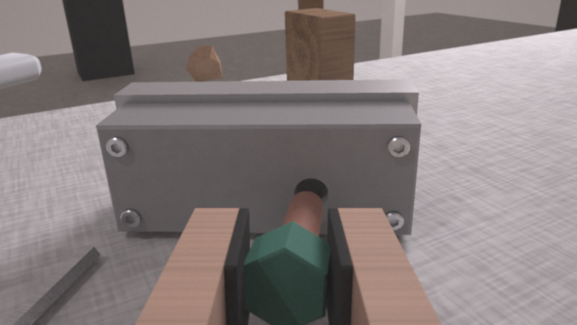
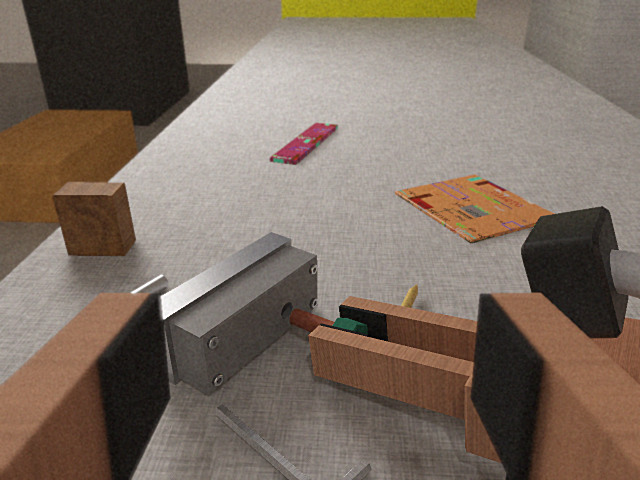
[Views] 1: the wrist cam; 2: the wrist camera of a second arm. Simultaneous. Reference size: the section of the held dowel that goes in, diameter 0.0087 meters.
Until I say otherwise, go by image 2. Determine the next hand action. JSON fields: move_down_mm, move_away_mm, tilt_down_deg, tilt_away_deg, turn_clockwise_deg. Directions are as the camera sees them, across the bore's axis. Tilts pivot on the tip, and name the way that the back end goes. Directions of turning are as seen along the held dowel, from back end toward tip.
{"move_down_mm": -1.1, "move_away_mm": 0.4, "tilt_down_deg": 2, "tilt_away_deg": 8, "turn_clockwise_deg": 0}
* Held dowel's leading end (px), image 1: [306, 207]
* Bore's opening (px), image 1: [311, 193]
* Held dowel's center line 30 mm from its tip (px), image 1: [290, 266]
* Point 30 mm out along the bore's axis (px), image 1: [307, 261]
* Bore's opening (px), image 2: [286, 310]
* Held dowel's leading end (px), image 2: [295, 316]
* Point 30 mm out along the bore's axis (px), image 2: [335, 331]
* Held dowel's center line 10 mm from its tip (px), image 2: [310, 322]
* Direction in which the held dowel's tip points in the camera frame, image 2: [-0.76, -0.19, 0.62]
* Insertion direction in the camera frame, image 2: [-0.81, -0.28, 0.51]
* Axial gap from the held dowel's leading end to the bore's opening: 6 mm
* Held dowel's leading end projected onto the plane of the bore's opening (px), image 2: [285, 312]
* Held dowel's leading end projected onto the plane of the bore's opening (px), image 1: [307, 195]
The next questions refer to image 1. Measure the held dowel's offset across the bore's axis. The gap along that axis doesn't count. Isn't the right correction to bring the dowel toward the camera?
Yes
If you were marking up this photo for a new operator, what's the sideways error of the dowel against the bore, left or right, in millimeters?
Left, 1 mm
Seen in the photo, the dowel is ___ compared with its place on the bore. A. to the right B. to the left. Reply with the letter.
B
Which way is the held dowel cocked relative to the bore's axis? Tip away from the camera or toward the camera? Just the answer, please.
Away
